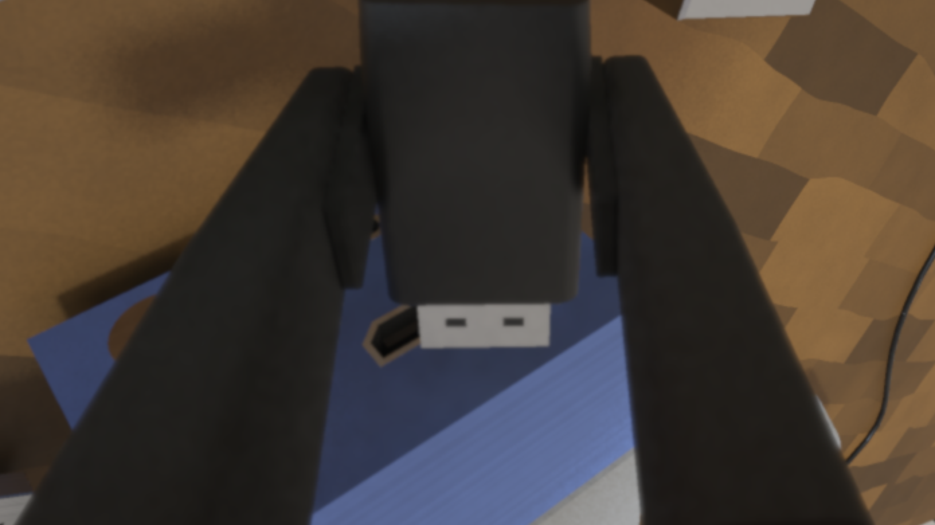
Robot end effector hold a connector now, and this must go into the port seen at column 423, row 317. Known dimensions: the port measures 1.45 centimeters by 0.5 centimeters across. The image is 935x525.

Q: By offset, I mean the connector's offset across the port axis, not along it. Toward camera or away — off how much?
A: 12 mm toward the camera.
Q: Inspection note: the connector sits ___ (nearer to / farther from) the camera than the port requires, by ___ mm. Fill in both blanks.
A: Nearer to, 12 mm
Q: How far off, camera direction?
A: 12 mm too close to the camera.
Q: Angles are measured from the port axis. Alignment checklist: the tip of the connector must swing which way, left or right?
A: right
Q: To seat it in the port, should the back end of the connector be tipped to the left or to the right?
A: left
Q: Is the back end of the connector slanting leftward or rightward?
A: It slants rightward.
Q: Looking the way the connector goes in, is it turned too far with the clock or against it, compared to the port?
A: With it
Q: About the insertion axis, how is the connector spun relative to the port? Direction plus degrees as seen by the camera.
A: CW 37°
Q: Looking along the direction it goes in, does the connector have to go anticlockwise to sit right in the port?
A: Yes
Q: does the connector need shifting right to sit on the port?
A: no
